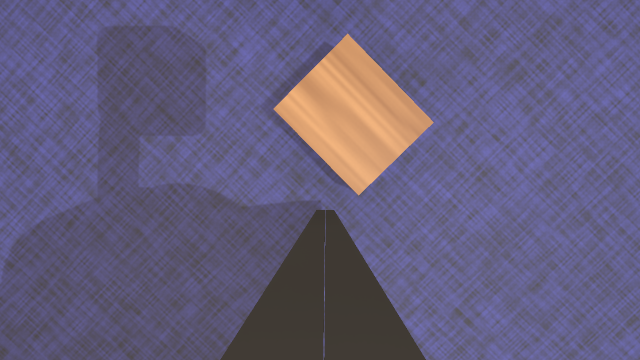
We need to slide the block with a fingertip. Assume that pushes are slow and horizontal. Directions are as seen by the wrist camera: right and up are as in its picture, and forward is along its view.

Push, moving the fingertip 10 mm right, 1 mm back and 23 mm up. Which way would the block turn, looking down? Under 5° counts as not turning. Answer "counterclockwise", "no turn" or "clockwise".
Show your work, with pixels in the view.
The push goes from [325, 220] to [352, 160].
In the view, it goes mostly up.
The center of mass is at [351, 119].
The push's line passes right of the center of mass.
Pushing up, right of the center of mass, turns it counterclockwise.
Answer: counterclockwise
